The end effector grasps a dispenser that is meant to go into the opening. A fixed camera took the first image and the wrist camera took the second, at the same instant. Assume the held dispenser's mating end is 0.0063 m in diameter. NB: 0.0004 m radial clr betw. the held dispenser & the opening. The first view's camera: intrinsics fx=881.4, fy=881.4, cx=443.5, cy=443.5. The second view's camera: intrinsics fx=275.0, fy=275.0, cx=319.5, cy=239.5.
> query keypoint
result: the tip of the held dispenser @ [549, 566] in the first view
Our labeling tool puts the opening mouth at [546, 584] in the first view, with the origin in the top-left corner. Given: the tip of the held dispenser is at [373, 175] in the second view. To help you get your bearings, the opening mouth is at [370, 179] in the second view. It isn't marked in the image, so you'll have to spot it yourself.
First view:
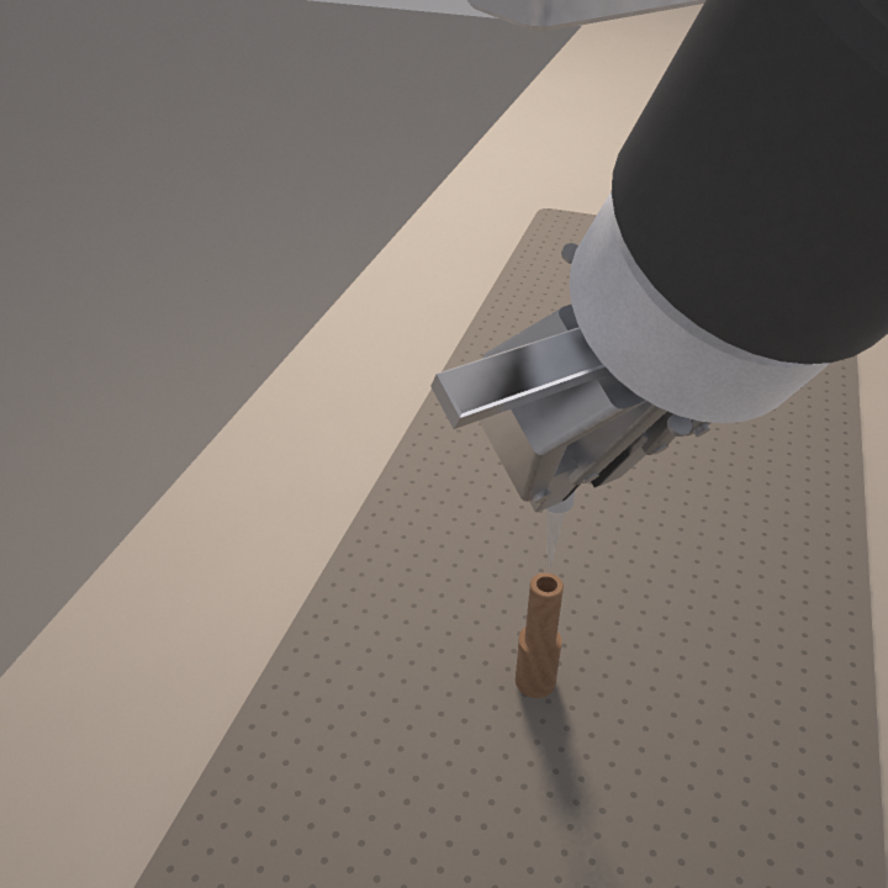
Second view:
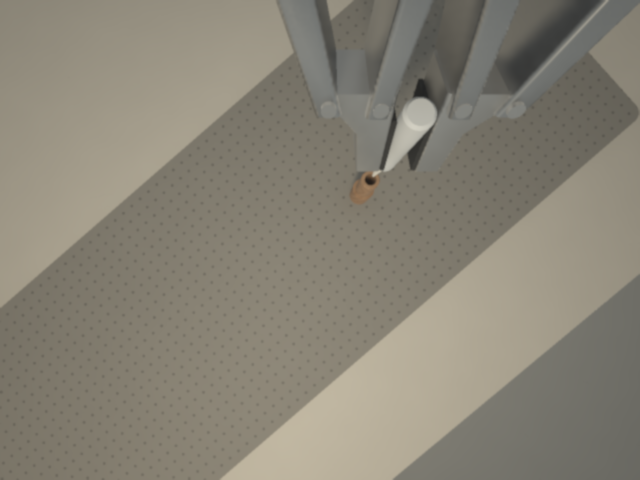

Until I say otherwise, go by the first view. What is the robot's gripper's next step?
It's lined up and straight, so guide it straight in.
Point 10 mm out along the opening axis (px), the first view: [549, 563]
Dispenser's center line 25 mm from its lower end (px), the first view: [555, 511]
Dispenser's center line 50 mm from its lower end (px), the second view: [396, 144]
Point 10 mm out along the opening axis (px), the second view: [373, 175]
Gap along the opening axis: 8.7 mm
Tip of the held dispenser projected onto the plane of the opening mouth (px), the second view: [370, 179]
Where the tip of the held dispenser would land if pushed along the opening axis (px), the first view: [547, 584]

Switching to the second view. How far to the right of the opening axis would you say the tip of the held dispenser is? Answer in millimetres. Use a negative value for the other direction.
0.0
